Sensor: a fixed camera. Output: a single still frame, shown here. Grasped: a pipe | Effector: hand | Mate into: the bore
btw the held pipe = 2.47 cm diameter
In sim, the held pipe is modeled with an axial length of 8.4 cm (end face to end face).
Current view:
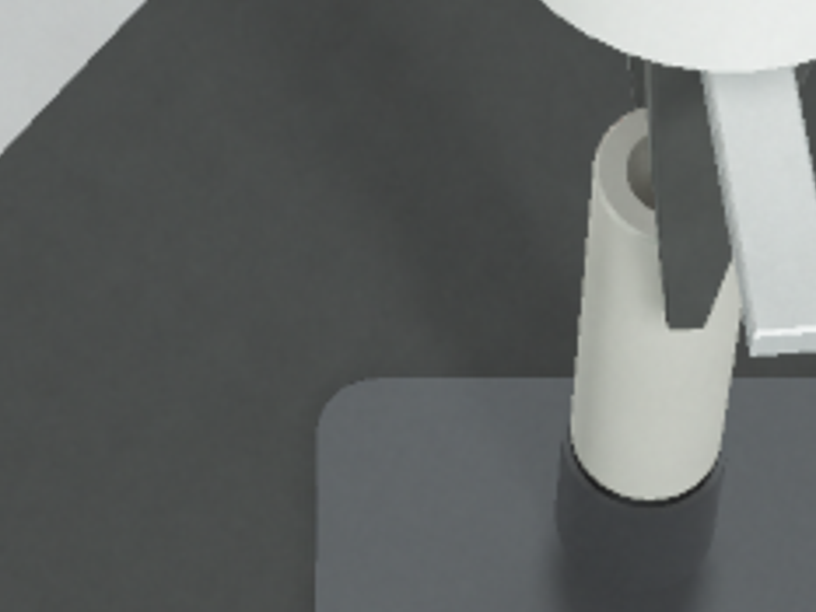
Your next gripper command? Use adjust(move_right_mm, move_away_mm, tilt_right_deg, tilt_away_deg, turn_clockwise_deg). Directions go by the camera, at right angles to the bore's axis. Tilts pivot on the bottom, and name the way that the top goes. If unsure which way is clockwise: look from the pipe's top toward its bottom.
adjust(0.0, 0.0, 0, 0, 0)
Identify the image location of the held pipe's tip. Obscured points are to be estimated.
[645, 429]
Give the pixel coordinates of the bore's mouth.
[644, 437]
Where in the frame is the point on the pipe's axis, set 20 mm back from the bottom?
[652, 373]
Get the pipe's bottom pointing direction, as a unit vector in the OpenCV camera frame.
[0.01, 0.64, 0.77]
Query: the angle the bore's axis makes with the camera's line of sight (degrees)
26
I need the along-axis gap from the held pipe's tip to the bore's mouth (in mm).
2.8
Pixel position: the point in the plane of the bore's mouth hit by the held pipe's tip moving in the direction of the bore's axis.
[645, 437]
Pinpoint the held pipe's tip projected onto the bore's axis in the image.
[645, 429]
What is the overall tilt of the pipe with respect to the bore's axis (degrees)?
0
